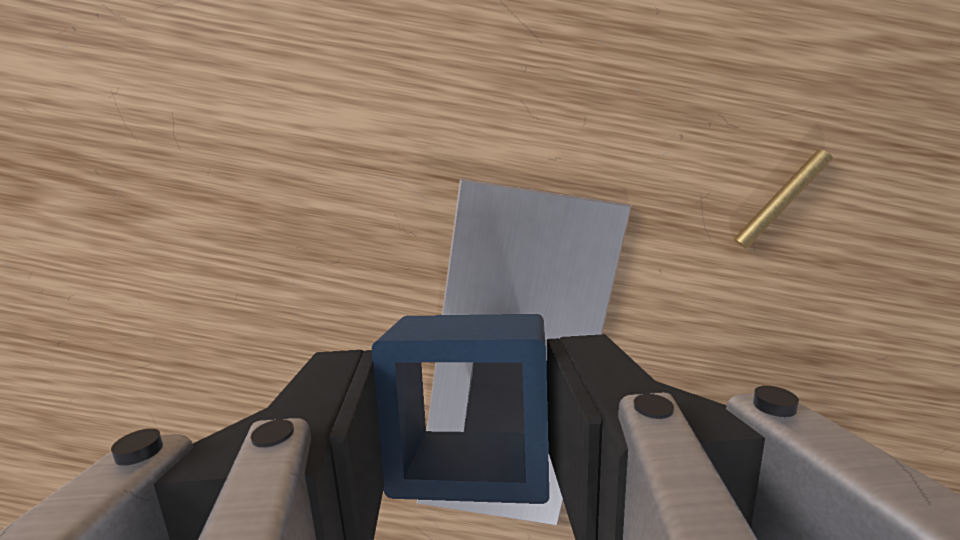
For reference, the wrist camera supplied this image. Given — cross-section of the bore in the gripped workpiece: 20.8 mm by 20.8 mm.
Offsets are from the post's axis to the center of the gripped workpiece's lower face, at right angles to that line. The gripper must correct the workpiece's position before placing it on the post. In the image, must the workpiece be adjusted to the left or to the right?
To the right
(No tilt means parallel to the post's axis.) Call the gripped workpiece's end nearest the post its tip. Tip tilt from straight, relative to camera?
5° away from the camera.
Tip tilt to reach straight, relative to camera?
5° toward the camera.
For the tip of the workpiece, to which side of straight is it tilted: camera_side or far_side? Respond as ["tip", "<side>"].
["tip", "far_side"]
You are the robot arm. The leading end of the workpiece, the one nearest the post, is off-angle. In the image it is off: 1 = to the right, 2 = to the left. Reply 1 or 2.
1
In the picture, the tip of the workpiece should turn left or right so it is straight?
left
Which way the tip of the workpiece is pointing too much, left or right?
It points too much to the right.
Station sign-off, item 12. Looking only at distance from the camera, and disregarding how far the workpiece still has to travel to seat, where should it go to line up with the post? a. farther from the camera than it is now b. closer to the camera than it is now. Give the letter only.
a
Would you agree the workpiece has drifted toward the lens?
Yes
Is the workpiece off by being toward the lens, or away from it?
Toward the lens, 24 mm.
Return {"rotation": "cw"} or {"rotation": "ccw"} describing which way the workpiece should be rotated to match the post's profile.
{"rotation": "cw"}
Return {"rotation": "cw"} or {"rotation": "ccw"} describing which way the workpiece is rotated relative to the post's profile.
{"rotation": "ccw"}
